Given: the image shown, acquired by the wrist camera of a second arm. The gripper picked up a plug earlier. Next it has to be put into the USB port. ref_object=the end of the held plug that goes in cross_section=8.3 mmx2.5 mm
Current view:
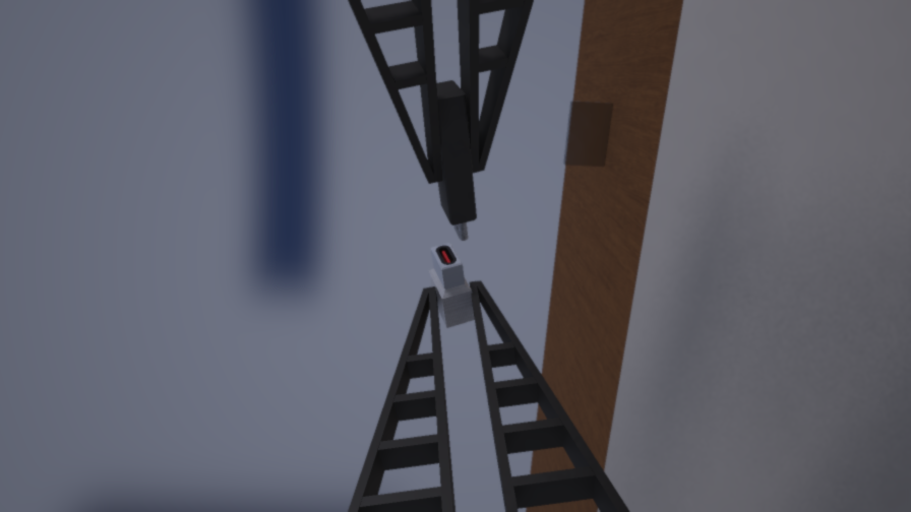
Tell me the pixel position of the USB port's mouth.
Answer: (446, 254)
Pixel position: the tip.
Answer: (461, 233)
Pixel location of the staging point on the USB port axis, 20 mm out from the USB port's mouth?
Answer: (437, 197)
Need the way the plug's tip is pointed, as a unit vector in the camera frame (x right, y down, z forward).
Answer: [0.10, 0.80, 0.59]
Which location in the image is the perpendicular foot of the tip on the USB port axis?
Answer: (442, 230)
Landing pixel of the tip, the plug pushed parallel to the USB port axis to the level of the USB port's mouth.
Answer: (464, 258)
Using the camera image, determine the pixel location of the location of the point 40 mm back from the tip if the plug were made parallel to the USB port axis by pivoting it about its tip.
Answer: (445, 98)
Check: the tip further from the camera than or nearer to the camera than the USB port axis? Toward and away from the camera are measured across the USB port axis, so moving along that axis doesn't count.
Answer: Nearer
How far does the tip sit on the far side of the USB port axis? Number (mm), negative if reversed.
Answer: -2.8
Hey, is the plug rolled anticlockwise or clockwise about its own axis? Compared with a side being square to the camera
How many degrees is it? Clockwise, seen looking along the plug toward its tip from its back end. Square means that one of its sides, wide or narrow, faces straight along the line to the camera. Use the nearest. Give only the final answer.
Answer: Anticlockwise, 12°
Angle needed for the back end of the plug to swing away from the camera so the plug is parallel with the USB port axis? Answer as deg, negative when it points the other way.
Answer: 0
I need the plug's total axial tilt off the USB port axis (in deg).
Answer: 0°
